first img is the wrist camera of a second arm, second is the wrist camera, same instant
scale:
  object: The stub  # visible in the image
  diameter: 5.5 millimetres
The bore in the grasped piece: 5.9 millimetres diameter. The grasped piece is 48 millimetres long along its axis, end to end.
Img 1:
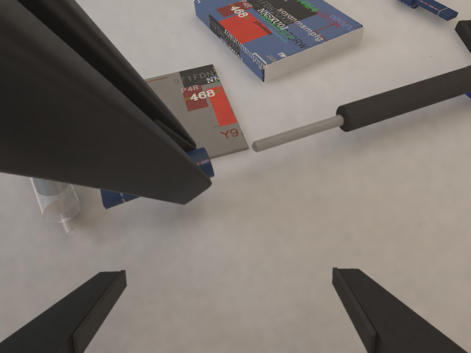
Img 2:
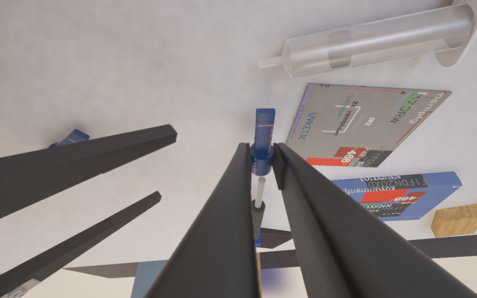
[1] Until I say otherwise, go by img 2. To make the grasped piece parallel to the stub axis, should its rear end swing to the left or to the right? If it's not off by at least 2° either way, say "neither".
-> neither
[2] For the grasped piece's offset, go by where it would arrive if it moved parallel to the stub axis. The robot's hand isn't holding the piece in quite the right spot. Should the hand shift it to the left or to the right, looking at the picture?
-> It should shift it to the right.
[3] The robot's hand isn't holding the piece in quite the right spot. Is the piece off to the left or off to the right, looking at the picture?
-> It's off to the left.
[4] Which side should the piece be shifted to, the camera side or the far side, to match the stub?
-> The far side, 4.6 mm.
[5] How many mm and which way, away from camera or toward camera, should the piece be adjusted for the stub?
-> 4.6 mm away from the camera.
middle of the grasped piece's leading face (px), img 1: (209, 161)
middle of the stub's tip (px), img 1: (253, 147)
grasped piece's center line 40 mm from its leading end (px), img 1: (121, 192)
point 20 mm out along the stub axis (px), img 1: (212, 160)
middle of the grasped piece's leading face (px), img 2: (260, 167)
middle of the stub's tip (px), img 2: (262, 178)
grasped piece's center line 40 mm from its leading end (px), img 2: (264, 122)
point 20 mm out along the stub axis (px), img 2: (264, 163)
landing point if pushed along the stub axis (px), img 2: (257, 183)
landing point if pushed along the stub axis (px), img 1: (255, 146)
